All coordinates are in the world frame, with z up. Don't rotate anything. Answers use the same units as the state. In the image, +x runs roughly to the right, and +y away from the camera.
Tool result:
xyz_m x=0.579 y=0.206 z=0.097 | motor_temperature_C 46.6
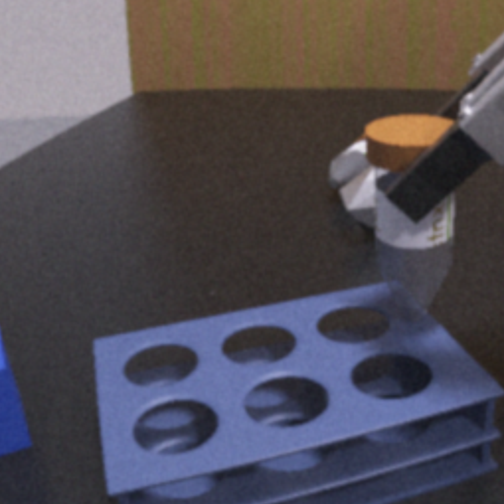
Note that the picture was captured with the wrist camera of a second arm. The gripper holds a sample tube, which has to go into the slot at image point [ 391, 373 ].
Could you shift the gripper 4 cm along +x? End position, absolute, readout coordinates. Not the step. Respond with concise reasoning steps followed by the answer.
Now at x=0.579 y=0.206 z=0.097
Move by x=0.040 y=0.000 z=0.000
x: 0.579 + 0.040 = 0.619
y: 0.206 + 0.000 = 0.206
z: 0.097 + 0.000 = 0.097
Answer: x=0.619 y=0.206 z=0.097
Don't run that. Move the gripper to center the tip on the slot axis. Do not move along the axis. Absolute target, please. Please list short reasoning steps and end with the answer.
Now at x=0.579 y=0.206 z=0.097
Move by x=-0.004 y=-0.039 z=0.000
x: 0.579 - 0.004 = 0.575
y: 0.206 - 0.039 = 0.167
z: 0.097 + 0.000 = 0.097
Answer: x=0.575 y=0.167 z=0.097
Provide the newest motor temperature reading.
46.6 C
